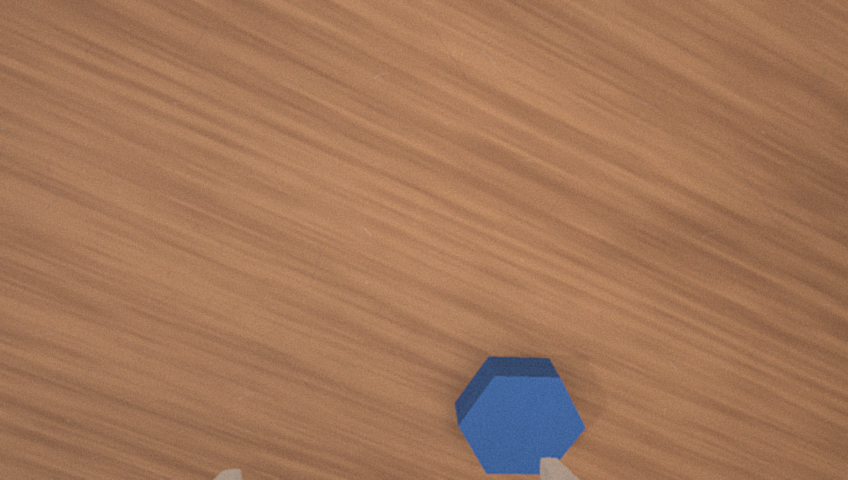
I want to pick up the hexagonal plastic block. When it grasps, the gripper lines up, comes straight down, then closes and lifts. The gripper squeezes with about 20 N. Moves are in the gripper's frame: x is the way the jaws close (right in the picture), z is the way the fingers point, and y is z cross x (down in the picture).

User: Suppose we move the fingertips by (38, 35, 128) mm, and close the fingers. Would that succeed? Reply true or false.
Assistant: false
